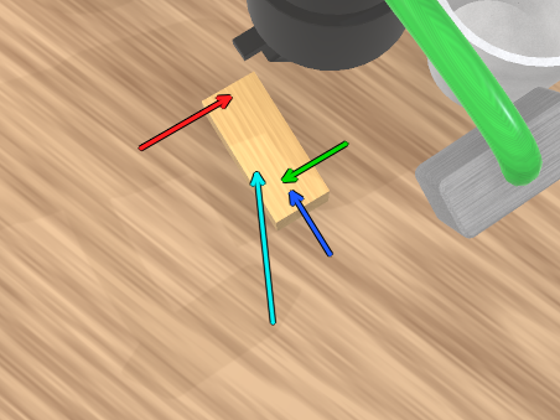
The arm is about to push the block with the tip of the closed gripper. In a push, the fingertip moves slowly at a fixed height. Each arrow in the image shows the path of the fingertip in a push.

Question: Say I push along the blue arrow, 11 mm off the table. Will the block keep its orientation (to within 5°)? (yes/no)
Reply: yes
